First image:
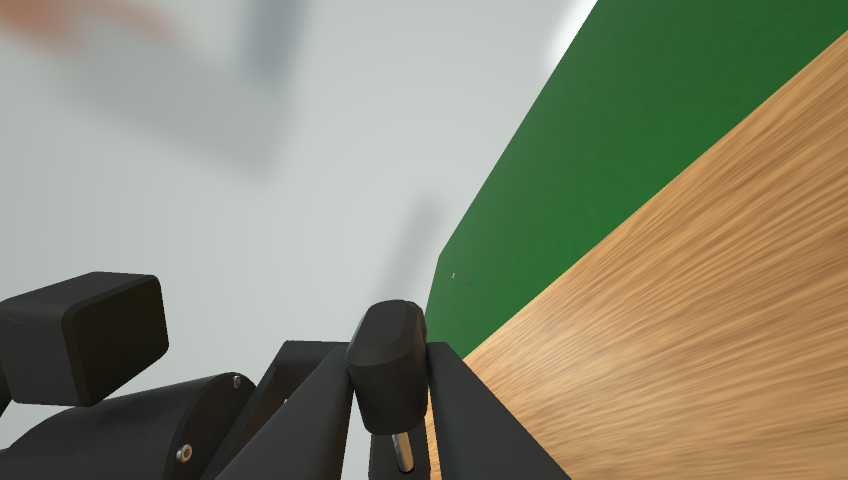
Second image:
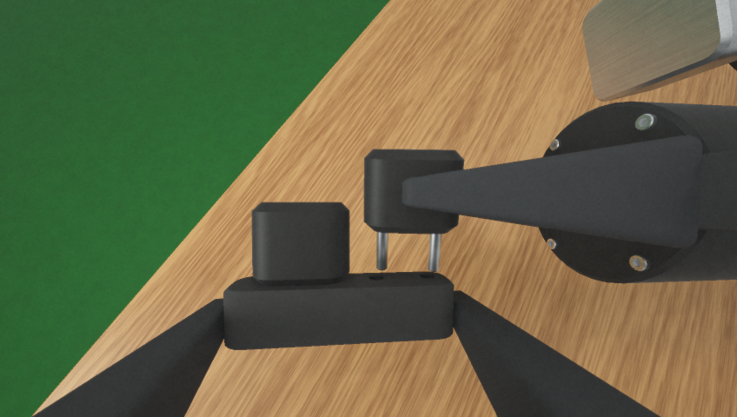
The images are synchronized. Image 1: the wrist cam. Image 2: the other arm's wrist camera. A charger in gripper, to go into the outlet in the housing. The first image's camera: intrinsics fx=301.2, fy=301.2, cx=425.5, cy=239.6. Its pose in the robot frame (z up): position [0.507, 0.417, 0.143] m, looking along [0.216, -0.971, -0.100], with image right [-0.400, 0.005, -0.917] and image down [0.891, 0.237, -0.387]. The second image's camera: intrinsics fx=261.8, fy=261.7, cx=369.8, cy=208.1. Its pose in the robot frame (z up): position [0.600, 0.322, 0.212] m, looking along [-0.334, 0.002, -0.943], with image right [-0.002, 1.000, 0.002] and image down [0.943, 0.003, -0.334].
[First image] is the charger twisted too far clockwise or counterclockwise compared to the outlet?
clockwise
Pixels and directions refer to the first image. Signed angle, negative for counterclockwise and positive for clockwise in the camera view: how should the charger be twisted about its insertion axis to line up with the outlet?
-8°
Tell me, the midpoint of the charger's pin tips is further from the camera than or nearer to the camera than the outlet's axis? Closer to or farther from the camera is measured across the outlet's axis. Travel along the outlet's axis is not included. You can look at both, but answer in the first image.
Nearer
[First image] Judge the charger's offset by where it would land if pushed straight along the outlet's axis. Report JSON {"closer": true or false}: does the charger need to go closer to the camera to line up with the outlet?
{"closer": false}
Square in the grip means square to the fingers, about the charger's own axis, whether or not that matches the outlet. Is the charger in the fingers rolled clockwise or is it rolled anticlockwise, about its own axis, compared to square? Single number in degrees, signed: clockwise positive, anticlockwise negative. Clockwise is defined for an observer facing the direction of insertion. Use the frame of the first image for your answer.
8
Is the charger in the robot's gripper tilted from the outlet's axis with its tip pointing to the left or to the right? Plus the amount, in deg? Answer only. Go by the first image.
Right, 11°
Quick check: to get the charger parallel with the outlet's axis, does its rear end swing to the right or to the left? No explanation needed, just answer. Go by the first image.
Right
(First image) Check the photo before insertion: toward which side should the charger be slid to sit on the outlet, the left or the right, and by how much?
The left, 1.3 mm
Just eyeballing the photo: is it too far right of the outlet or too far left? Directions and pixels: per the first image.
It's too far right.
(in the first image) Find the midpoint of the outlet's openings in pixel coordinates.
(405, 438)
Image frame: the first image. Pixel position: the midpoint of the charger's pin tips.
(409, 437)
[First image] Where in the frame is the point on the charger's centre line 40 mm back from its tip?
(385, 330)
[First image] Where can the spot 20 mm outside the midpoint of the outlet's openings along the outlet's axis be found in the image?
(406, 387)
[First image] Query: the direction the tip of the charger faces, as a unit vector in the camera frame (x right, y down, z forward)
[0.17, 0.96, 0.24]
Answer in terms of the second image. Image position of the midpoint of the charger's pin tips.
(407, 269)
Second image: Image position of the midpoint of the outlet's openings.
(402, 276)
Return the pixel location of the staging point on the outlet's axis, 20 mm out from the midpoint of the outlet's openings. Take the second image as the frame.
(402, 222)
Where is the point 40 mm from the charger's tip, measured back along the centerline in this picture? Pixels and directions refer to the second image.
(412, 159)
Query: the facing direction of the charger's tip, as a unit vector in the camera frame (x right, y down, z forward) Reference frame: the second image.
[-0.01, 0.97, 0.24]
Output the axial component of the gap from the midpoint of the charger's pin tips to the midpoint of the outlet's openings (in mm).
2.5 mm
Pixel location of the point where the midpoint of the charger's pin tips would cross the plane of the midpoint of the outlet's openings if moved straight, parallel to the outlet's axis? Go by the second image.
(407, 275)
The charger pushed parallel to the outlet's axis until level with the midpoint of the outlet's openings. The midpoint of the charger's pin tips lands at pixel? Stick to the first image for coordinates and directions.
(409, 443)
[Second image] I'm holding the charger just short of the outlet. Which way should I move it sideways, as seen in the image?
Left.
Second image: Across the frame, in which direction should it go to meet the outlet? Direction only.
left
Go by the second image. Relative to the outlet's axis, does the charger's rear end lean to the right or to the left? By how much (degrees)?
Right, 2°
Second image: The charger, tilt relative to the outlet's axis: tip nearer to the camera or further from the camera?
Further
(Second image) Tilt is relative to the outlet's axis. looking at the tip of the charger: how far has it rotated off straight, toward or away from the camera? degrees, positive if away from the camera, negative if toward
+11°
